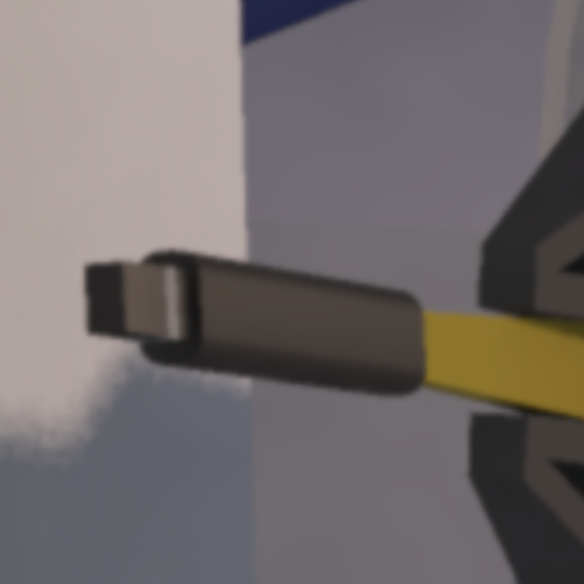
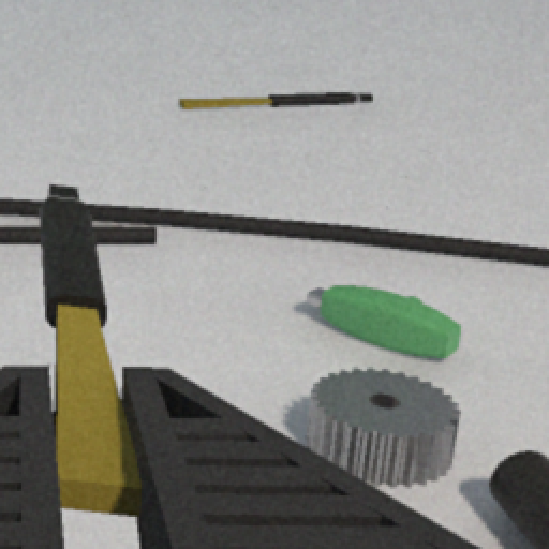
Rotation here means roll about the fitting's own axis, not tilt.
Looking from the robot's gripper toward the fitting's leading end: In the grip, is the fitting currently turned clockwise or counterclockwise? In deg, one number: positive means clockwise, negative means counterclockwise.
+7
